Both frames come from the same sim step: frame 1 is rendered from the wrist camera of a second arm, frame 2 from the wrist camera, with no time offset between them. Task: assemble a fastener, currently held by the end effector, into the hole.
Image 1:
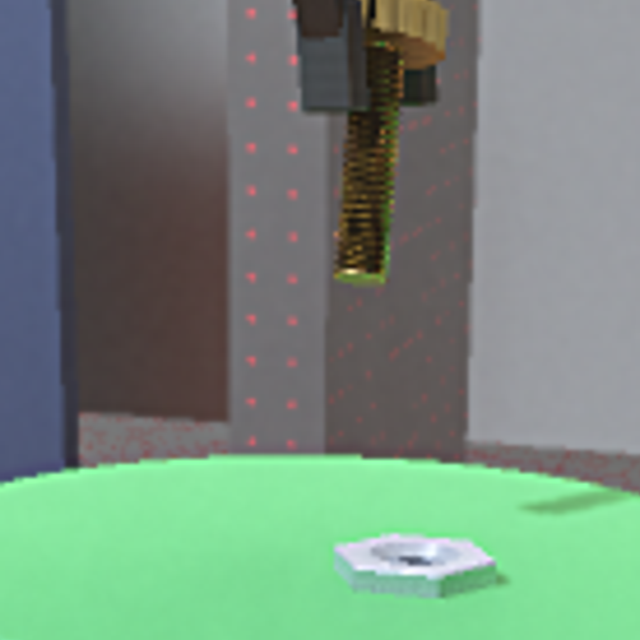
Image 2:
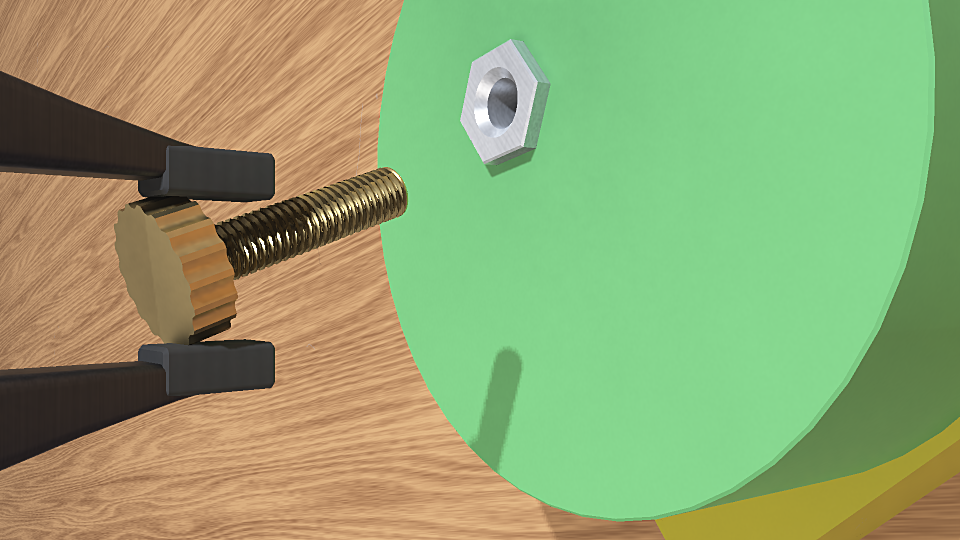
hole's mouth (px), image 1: [415, 553]
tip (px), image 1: [360, 280]
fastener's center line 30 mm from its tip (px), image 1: [376, 72]
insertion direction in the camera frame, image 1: [-0.05, 0.94, 0.35]
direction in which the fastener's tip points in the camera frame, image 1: [-0.08, 1.00, 0.02]
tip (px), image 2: [392, 191]
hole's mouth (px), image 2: [495, 102]
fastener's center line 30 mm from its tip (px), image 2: [217, 254]
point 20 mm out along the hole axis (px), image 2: [404, 90]
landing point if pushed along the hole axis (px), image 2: [561, 200]
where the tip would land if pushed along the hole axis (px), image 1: [357, 510]
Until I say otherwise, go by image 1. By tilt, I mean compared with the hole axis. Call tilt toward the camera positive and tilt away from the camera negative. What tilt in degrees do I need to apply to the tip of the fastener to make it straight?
-19°
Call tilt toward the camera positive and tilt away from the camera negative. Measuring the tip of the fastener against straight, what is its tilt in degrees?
+19°
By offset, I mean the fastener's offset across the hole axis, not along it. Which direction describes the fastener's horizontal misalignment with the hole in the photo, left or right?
Left
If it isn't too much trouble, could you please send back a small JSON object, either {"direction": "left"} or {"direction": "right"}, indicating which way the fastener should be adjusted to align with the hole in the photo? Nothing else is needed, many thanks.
{"direction": "right"}
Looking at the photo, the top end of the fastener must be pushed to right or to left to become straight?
left
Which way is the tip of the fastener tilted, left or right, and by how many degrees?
Left, 3 degrees
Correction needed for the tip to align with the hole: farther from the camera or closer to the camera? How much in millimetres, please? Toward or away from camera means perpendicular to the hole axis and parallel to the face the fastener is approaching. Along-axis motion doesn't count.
closer, 25.1 mm
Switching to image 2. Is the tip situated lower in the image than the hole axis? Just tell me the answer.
yes
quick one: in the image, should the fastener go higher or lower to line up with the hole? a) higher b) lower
a
